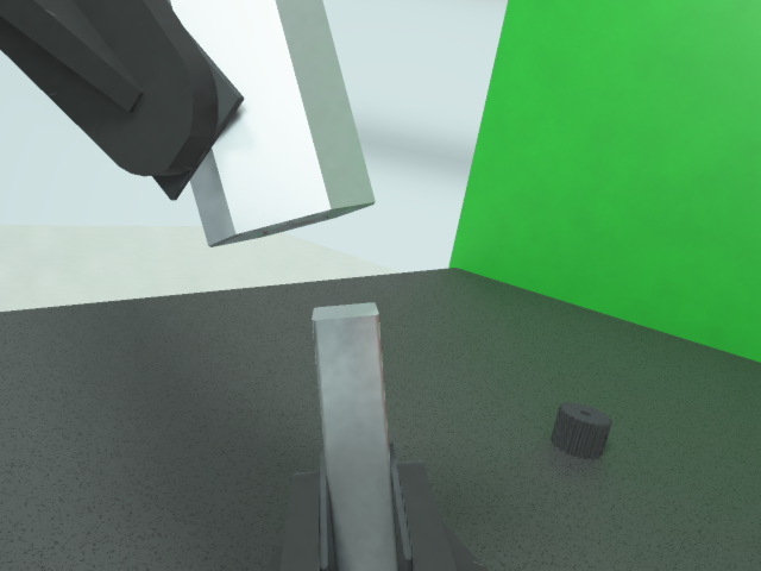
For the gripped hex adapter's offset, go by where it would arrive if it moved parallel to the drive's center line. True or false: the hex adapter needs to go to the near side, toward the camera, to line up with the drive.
False
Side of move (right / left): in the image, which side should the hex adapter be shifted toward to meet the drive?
Right
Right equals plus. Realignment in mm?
6.2 mm
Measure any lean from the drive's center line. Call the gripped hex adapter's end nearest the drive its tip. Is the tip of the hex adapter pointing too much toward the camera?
Yes
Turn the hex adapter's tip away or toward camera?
away
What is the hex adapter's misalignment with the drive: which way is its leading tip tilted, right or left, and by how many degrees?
Right, 10 degrees
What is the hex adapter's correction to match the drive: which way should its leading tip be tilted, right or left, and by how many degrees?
Left, 10 degrees
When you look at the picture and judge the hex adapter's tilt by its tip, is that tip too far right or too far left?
The tip is too far right.
